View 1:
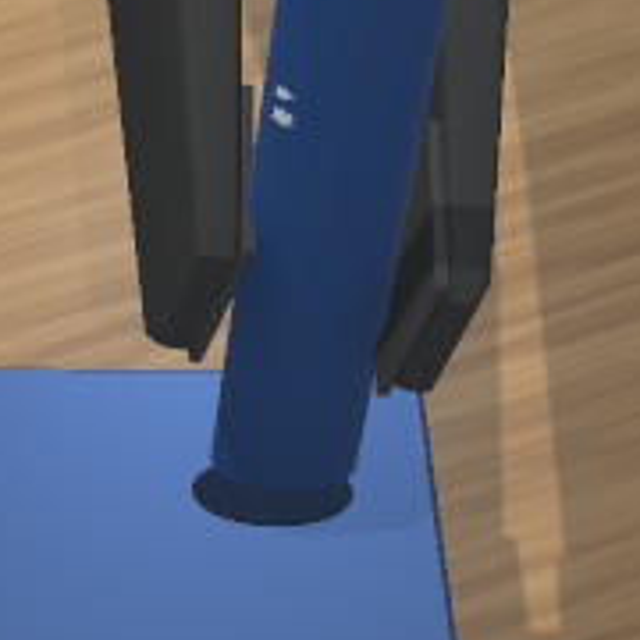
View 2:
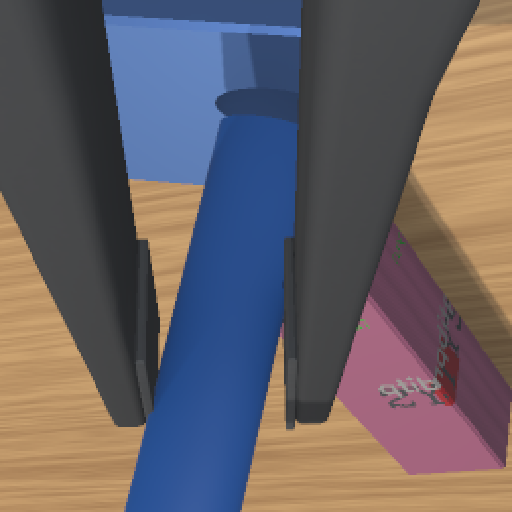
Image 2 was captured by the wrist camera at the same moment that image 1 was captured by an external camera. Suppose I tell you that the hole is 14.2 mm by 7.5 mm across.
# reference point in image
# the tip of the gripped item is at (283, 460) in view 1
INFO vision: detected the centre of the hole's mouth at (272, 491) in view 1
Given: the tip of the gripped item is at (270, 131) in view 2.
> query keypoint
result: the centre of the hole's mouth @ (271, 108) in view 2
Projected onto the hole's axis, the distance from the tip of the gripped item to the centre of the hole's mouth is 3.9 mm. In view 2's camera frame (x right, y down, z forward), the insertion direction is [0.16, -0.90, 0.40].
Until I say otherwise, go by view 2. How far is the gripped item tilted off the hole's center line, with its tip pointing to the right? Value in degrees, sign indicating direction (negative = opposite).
2
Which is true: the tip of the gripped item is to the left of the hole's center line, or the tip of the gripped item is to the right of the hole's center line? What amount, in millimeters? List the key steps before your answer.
Tip at (270, 131), hole at (271, 108)
Gap along the axis ≈ 3.9 mm
Pushed straight in, it lands at (275, 105)
Its miss has a component of 3.3 px to the right
Scale that way ≈ 8.14 px/mm
Offset = 3.3 / 8.14 = 0.4 mm
So: 0.4 mm right
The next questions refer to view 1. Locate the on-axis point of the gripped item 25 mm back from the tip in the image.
(310, 303)
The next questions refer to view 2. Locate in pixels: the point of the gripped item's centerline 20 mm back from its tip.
(236, 277)
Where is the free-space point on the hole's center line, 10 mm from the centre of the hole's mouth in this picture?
(258, 175)
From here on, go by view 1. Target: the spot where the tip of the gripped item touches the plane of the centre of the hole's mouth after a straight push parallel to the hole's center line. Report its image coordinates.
(278, 486)
